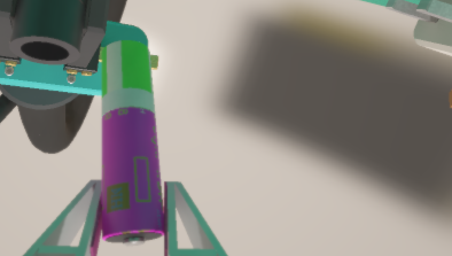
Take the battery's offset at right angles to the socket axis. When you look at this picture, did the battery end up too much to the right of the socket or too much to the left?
right
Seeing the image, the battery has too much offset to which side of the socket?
The right
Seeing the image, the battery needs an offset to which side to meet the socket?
The left
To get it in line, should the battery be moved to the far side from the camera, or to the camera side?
To the far side from the camera, 13.5 mm.
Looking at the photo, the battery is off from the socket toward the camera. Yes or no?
Yes
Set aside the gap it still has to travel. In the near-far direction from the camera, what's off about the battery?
It's too near the camera.
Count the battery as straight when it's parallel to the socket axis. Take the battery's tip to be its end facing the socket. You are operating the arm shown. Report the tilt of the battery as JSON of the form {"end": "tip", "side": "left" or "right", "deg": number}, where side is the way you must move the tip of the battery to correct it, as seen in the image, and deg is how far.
{"end": "tip", "side": "right", "deg": 4}
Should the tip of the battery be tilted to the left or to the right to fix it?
The tip should be tilted to the right.
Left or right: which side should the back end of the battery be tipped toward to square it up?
Left
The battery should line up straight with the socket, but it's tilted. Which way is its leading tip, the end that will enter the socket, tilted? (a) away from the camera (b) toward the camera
a
